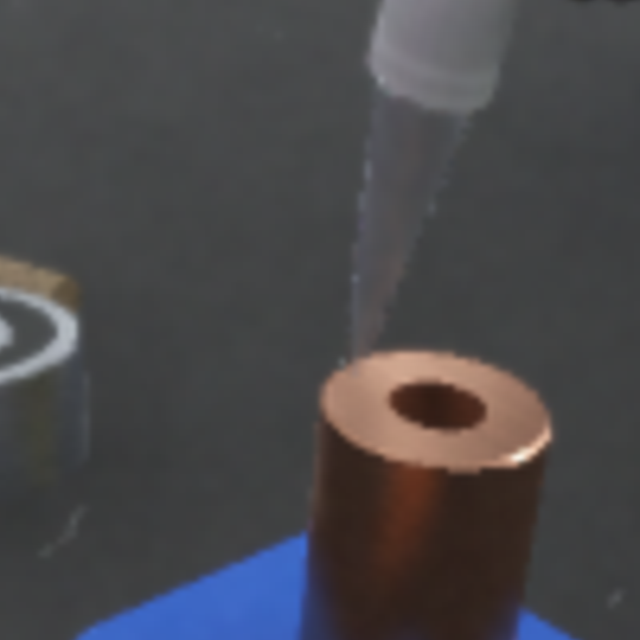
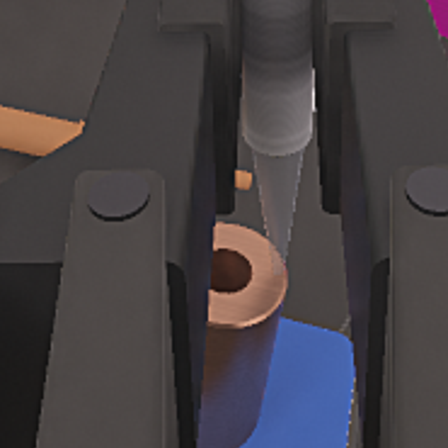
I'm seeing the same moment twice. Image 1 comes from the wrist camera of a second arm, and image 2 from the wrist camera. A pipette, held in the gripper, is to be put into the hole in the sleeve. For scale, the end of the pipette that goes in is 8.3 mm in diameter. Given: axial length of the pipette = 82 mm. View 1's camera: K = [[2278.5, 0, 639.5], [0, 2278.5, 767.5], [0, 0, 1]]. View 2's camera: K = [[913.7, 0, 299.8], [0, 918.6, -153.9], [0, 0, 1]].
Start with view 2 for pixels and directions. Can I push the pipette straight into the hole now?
No. Swing the pipette's tail end 9 degrees right, pivoting on its tip. Move the pipette 8.3 mm left and 1.7 mm to the near side. Then guide it straight in.
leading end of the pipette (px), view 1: (352, 371)
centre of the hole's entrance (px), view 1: (437, 405)
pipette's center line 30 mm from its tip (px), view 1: (436, 55)
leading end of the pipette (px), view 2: (278, 271)
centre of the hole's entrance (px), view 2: (225, 270)
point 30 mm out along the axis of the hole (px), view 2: (251, 119)
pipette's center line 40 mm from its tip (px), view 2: (277, 64)
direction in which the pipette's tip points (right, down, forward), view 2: [-0.01, 0.92, 0.40]
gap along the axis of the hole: 0.3 mm
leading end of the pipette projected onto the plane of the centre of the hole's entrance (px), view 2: (278, 272)
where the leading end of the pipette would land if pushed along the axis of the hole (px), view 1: (351, 373)
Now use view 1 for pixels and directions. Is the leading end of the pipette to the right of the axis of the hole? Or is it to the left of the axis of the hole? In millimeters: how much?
left, 7.7 mm
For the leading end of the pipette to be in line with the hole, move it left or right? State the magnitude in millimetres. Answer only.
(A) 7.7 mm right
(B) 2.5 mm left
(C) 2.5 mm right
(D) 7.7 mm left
A
